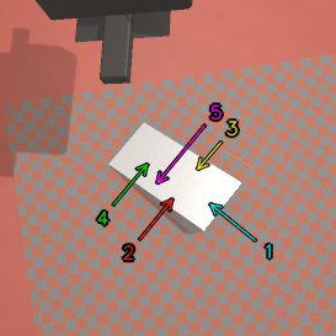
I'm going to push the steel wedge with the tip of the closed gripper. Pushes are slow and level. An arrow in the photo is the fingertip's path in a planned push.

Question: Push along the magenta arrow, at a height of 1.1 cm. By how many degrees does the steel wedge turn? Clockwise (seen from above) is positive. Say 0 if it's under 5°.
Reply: -54
